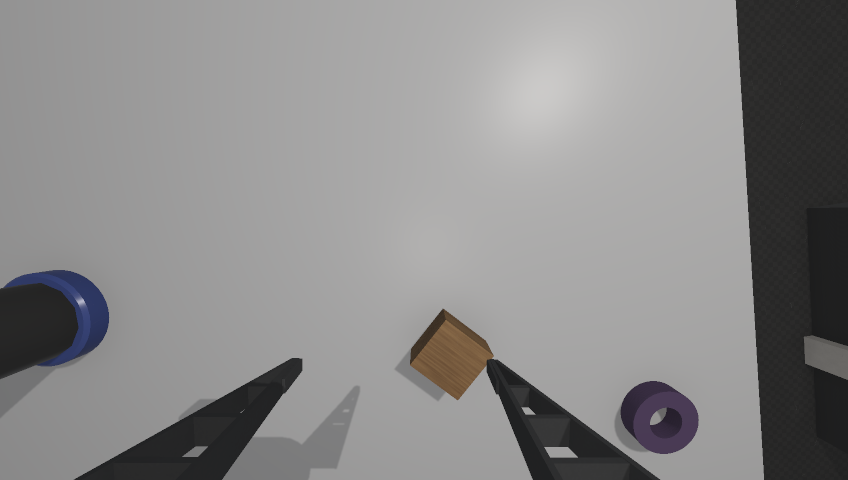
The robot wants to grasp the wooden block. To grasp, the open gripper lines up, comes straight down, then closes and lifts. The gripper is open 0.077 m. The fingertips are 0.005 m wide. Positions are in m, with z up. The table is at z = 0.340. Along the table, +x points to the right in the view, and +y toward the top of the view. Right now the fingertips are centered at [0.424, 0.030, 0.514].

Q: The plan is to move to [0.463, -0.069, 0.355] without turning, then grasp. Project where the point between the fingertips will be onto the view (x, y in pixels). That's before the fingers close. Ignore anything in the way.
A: [449, 381]

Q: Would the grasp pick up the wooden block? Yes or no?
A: No

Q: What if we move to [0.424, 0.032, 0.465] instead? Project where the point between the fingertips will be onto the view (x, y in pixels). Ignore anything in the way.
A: [402, 318]
